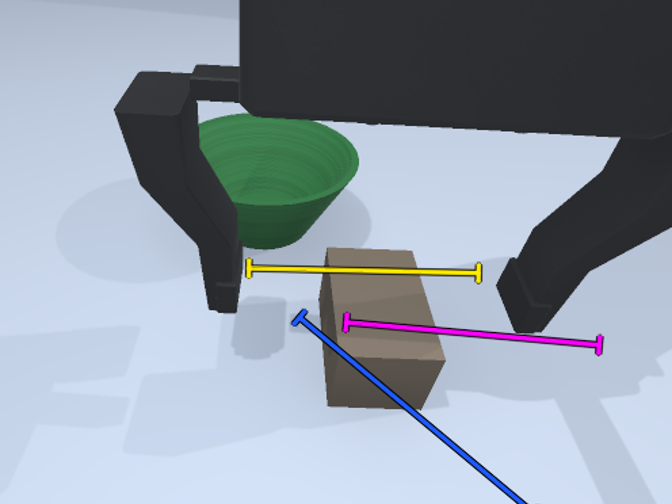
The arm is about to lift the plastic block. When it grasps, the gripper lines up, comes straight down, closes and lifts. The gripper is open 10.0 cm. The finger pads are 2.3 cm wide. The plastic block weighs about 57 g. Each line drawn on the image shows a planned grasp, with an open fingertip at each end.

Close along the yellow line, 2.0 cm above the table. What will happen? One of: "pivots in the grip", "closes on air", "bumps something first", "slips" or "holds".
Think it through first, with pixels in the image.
Open fingertips: [248, 268] and [478, 273]
Way in: clear.
The fingers overlap it by 1.1 cm from their tips.
Width at the pads: 3.5 cm
Once gripped, the pads press on it head-on.
Weight: about 57 g
Center of mass: [371, 324], 2.5 cm horizontally from the middle of where it's gripped
The pads can hold that.
Answer: holds
